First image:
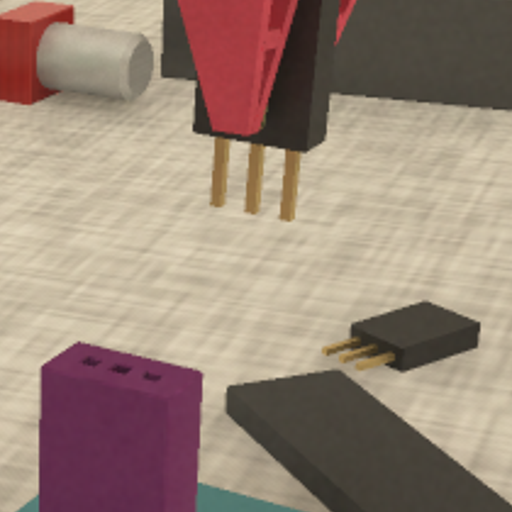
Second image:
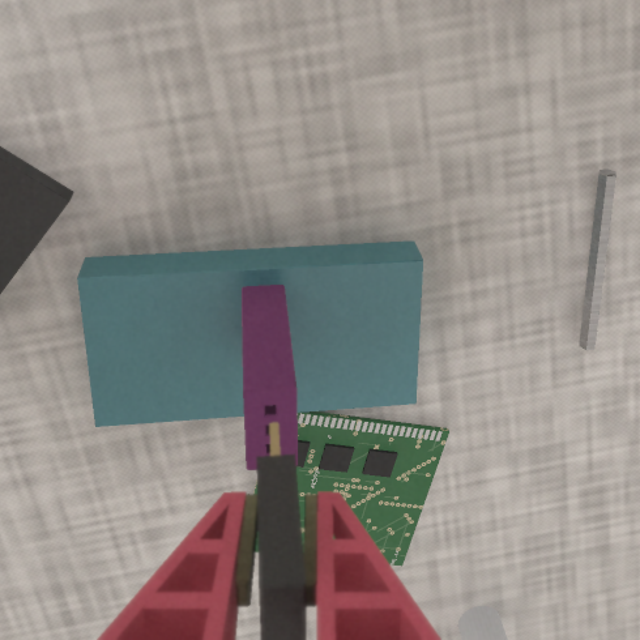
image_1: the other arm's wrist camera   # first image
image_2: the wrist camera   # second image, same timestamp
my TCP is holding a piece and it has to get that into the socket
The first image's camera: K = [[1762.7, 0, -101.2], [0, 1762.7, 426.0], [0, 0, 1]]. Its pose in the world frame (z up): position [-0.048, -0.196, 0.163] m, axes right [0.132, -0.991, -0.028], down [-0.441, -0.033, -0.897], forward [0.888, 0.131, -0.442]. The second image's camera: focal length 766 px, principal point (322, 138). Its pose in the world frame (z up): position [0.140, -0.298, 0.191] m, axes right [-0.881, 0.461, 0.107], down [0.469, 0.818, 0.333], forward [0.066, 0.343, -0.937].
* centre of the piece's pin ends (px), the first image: (251, 212)
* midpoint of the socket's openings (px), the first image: (121, 368)
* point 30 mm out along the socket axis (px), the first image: (127, 173)
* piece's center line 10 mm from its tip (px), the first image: (258, 140)
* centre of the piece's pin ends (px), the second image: (274, 450)
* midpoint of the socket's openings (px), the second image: (271, 430)
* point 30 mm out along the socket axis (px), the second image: (278, 544)
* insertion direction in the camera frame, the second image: [-0.11, -0.33, 0.94]
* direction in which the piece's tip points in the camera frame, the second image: [-0.09, -0.32, 0.94]
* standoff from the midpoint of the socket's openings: 27.6 mm
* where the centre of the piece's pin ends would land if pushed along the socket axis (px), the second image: (268, 356)
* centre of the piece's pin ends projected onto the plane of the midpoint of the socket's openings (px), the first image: (240, 396)
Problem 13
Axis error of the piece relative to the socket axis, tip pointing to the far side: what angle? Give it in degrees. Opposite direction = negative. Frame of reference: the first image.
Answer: 0
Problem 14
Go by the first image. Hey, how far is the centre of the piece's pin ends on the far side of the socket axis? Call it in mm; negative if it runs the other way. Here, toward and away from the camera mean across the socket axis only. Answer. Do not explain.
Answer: -8.2
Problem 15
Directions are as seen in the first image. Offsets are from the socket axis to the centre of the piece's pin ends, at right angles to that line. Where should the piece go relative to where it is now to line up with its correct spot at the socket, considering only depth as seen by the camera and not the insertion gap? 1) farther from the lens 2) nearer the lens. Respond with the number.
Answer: 1
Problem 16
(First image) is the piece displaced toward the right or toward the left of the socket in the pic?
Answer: toward the right
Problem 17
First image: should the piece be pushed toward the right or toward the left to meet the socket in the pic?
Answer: toward the left
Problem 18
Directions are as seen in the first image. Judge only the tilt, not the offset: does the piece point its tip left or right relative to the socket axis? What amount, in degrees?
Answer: left, 1°
